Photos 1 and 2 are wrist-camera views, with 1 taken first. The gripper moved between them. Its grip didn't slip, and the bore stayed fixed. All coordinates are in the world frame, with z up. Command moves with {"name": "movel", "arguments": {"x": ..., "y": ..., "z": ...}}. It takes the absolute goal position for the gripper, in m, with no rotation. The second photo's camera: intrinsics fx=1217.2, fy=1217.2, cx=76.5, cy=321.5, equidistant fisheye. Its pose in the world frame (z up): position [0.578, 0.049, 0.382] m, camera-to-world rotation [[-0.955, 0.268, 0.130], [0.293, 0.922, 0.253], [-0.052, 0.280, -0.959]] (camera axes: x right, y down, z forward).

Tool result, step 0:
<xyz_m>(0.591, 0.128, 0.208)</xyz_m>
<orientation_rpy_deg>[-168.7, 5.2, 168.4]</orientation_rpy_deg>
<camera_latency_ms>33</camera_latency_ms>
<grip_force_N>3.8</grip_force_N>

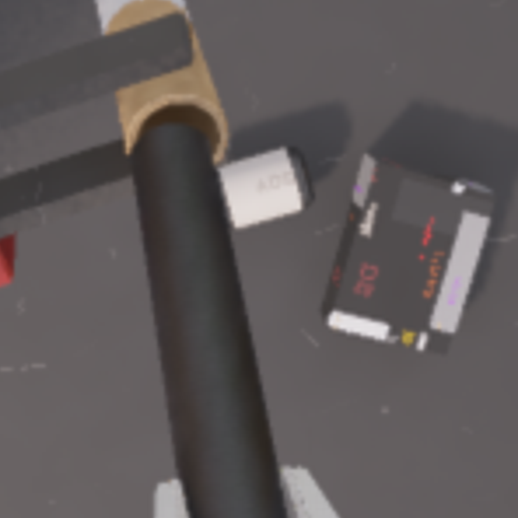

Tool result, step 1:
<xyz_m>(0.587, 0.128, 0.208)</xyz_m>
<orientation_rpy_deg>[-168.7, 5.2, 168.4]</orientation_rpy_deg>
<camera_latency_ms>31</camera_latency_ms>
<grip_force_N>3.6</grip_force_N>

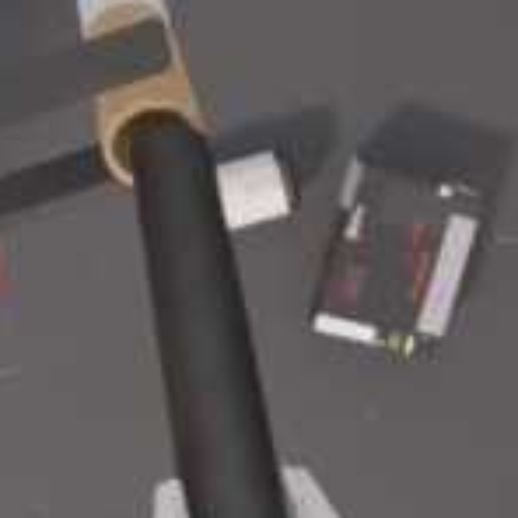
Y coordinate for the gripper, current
0.128 m
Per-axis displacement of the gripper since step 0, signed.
(-0.004, 0.000, 0.000)
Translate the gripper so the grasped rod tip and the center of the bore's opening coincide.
{"name": "movel", "arguments": {"x": 0.590, "y": 0.127, "z": 0.206}}
